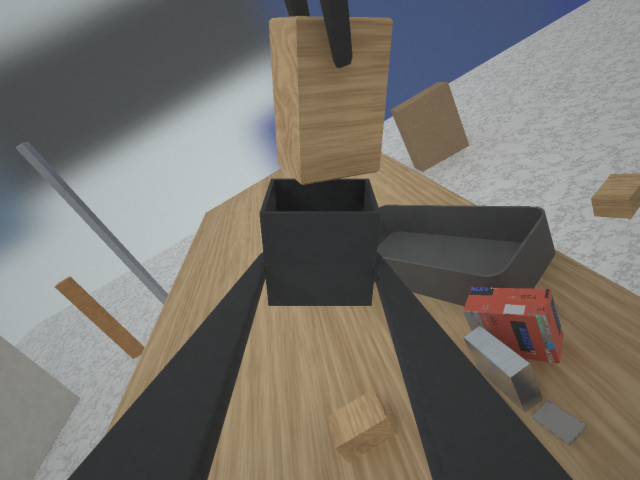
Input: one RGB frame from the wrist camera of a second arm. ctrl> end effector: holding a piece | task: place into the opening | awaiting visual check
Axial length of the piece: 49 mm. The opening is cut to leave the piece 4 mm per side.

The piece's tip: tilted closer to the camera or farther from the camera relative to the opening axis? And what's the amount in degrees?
0°
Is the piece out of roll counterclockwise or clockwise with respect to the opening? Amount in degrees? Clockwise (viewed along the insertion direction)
Counterclockwise, 26°
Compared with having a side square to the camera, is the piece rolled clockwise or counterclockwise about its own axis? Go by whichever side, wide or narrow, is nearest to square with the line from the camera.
Counterclockwise
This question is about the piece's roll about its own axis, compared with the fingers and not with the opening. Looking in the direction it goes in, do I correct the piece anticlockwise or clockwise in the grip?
clockwise
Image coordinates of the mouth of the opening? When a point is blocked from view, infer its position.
(320, 194)
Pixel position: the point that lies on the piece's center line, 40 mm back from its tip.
(328, 51)
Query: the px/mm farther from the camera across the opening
1.0
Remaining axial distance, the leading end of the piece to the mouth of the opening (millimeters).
10.2 mm
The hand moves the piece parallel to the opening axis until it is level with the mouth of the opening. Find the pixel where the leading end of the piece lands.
(327, 193)
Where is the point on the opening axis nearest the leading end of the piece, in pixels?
(320, 169)
